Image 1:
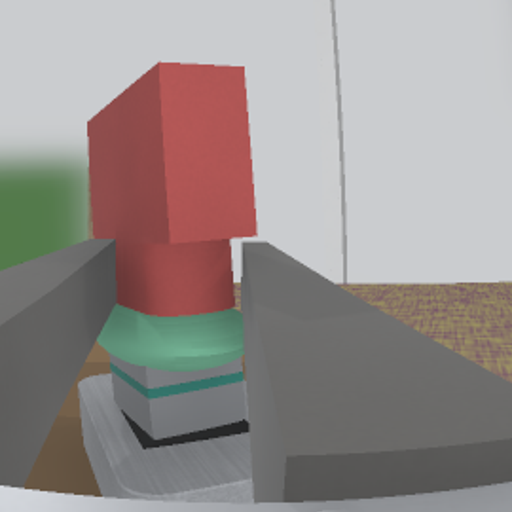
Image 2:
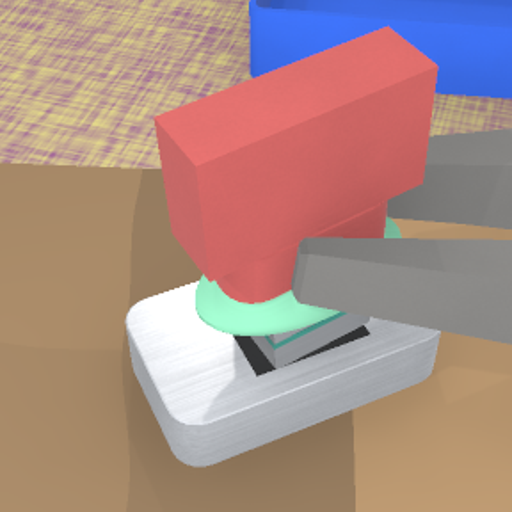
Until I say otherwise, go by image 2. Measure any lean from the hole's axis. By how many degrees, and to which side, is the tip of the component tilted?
2° to the right
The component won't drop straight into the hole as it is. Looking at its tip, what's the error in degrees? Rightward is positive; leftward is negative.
+2°
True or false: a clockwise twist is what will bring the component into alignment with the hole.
True
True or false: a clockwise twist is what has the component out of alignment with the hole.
False
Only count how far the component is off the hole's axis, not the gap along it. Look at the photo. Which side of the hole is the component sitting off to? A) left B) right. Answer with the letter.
B
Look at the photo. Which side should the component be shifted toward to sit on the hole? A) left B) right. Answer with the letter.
A
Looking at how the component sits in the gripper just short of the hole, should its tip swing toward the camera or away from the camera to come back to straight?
Its tip should swing 3° toward the camera.
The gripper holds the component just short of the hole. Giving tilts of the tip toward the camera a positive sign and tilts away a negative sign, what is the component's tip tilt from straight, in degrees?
-3°
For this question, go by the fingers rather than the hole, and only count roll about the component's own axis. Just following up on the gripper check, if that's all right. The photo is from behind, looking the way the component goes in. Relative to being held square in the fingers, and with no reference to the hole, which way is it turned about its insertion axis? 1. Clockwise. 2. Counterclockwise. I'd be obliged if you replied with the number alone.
2
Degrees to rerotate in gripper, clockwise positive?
+26°
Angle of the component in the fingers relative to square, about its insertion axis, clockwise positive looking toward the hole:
-26°
